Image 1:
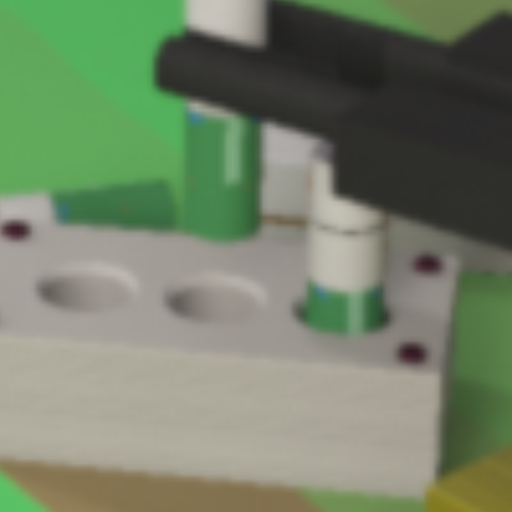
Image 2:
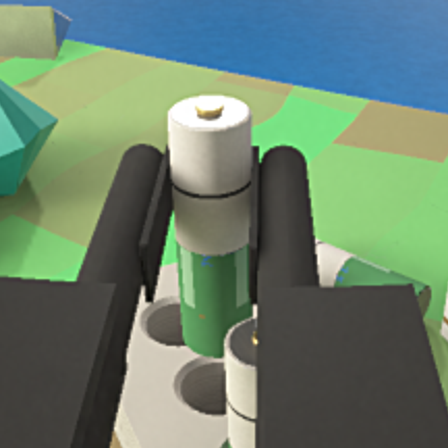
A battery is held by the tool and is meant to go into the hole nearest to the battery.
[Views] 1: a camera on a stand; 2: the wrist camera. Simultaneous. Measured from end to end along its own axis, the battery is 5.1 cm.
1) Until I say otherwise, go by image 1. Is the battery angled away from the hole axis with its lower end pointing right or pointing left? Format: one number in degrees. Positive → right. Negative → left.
0
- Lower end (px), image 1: (221, 226)
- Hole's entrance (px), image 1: (215, 298)
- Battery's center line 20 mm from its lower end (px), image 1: (224, 127)
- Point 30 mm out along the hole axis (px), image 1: (218, 151)
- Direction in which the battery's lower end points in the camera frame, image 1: [0.00, 0.92, 0.38]
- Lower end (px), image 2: (218, 335)
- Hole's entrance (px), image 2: (218, 383)
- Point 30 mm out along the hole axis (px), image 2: (213, 274)
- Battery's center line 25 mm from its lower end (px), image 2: (213, 234)
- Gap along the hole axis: 14.9 mm
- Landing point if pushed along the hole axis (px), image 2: (220, 386)
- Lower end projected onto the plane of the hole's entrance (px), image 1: (220, 298)

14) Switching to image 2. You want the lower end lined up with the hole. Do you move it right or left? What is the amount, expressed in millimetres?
0.5 mm left
